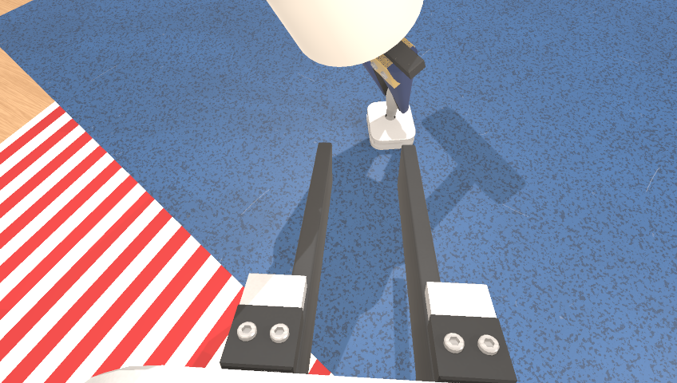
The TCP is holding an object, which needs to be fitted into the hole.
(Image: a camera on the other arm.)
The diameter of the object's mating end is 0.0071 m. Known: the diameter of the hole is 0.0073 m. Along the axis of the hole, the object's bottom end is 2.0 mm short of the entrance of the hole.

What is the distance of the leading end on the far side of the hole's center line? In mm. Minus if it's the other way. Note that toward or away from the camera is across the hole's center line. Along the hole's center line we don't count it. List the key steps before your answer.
Leading end at (390, 113), hole at (390, 116)
Gap along the axis ≈ 2.0 mm
Pushed straight in, it lands at (390, 115)
Its miss has a component of 1.3 px away from the camera
Scale that way ≈ 1.07 px/mm
Offset = 1.3 / 1.07 = 1.2 mm
Answer: 1.2
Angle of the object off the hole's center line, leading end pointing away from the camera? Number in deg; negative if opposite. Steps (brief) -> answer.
If it were straight, the object would be seen about 43° from end-on
It's seen about 35° from end-on
Its top leans 43 - 35 = 8° toward the camera, so its leading end points away from the camera
Answer: 8
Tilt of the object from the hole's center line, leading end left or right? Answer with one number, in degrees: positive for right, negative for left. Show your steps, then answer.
Leading end at (390, 113)
10 mm back along its center line: (393, 104)
If it were straight, that would be at (392, 102)
The difference has a component of 0.8 px right
At about 1.49 px/mm, that's 0.8 / 1.49 = 0.5 mm
Its top leans asin(0.5 / 10) = 3° that way, so its leading end points left
Answer: -3
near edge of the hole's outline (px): (389, 120)
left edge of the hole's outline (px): (385, 115)
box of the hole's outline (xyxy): [384, 112, 395, 120]
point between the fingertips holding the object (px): (395, 102)
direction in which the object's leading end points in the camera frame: [-0.01, 0.40, 0.92]
